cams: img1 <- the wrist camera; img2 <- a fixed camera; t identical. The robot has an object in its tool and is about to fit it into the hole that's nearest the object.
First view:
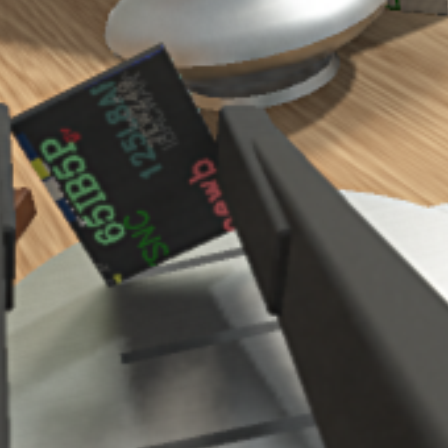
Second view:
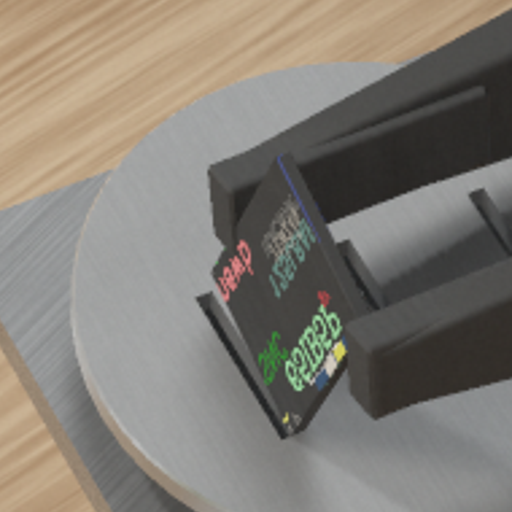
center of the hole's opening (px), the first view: (187, 263)
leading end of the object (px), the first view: (180, 251)
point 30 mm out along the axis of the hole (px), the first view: (144, 83)
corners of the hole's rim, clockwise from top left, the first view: (107, 277), (267, 241), (270, 249), (108, 286)
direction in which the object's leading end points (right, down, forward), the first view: [0.49, 0.76, 0.42]
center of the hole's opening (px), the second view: (246, 364)
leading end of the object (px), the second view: (257, 351)
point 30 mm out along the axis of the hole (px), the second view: (260, 221)
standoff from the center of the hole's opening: 3.0 mm
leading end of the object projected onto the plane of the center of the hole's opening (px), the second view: (255, 365)
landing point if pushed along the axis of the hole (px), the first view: (185, 268)
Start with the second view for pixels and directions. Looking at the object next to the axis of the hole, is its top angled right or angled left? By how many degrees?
12 deg right
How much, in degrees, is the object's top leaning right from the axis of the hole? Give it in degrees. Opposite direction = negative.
12
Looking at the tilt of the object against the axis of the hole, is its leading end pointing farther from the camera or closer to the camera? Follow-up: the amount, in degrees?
9 deg farther
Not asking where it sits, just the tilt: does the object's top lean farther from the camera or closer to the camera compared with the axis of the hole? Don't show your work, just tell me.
closer
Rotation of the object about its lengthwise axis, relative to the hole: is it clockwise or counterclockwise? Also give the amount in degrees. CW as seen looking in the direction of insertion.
0 deg
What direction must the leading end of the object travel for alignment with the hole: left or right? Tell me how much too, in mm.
1.2 mm left
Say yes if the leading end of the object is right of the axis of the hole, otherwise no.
yes
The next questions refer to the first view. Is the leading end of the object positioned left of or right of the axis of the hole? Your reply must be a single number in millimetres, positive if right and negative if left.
-0.6
